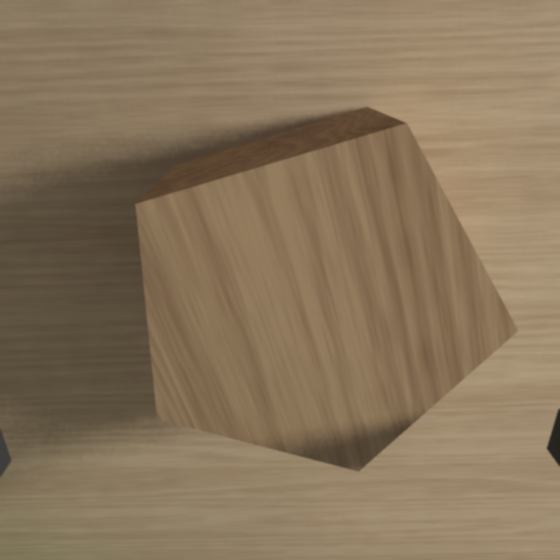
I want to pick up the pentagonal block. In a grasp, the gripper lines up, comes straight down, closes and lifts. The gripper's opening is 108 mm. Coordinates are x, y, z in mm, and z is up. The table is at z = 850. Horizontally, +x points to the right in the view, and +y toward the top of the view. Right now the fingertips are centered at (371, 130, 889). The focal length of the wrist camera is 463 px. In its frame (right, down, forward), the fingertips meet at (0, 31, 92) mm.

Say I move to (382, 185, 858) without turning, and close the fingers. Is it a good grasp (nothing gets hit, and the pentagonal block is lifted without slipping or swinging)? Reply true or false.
false
